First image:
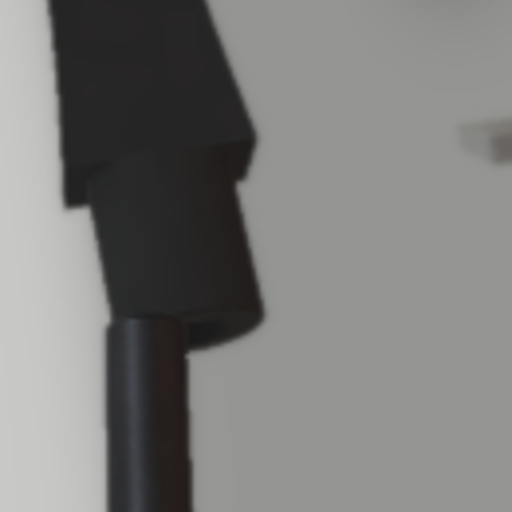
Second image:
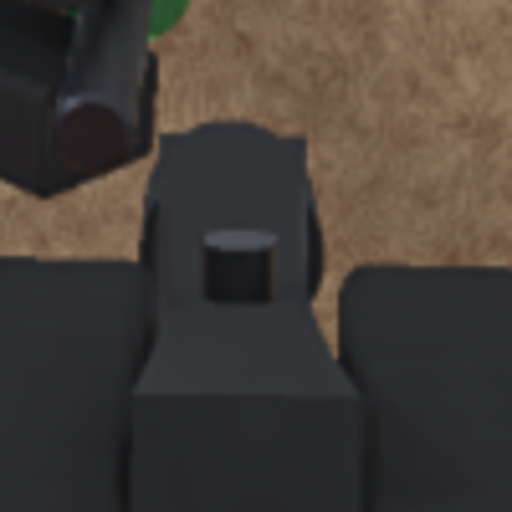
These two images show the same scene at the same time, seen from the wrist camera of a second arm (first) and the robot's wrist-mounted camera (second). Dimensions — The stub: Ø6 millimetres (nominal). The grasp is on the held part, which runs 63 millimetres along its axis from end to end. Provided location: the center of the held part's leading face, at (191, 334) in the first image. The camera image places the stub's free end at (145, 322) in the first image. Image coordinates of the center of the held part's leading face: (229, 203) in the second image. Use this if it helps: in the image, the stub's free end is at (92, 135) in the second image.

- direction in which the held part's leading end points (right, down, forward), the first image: [0.19, 0.91, -0.38]
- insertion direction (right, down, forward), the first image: [0.03, 0.93, -0.37]
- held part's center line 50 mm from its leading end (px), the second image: (240, 465)
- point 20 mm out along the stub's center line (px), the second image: (68, 256)
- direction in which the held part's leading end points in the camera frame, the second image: [0.02, -0.02, 1.00]
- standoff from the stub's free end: 1.6 mm
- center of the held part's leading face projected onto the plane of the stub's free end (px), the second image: (229, 194)
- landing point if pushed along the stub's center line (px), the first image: (192, 354)

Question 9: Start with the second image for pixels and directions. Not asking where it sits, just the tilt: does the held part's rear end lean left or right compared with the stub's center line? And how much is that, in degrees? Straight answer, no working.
0°

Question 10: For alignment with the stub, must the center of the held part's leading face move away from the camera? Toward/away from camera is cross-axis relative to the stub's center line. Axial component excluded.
no

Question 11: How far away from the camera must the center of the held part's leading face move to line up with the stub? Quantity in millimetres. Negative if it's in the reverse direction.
-3.2

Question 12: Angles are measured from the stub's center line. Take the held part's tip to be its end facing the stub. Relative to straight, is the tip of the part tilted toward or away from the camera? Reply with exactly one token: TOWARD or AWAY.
AWAY

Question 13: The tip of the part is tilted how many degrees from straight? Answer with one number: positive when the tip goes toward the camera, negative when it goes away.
-9°
